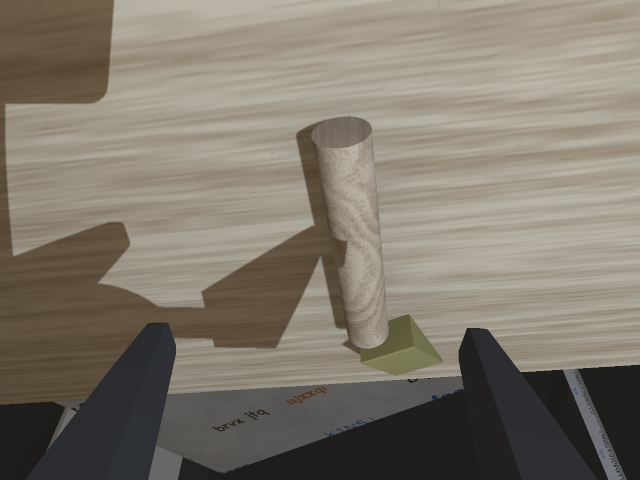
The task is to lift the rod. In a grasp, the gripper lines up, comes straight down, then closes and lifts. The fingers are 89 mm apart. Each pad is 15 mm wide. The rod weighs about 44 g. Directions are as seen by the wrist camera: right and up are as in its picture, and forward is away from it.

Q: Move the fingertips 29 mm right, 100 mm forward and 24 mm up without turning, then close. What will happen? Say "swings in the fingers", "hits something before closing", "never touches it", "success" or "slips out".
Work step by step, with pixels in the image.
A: Open fingertips: (288, 250) and (459, 253)
Their height above the table: 14 mm
Way in: clear.
The fingers overlap it by 12 mm from their tips.
Width at the pads: 26 mm
Once gripped, the pads press on it about 10° from head-on.
Weight: about 44 g
Center of mass: (357, 250), 0 mm horizontally from the middle of where it's gripped
The pads can hold that.
Answer: success

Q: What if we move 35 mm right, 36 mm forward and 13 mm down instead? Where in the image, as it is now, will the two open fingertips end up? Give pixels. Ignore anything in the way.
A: (293, 349) and (526, 353)

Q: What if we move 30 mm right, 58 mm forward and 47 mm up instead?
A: (283, 198) and (491, 202)

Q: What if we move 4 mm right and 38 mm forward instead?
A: (212, 314) and (441, 318)

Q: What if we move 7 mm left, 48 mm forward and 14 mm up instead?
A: (191, 277) and (409, 281)

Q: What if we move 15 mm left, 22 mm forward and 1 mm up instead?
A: (150, 318) and (401, 323)

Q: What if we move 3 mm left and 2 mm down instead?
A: (162, 341) and (452, 346)

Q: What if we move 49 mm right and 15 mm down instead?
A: (330, 385) and (620, 390)
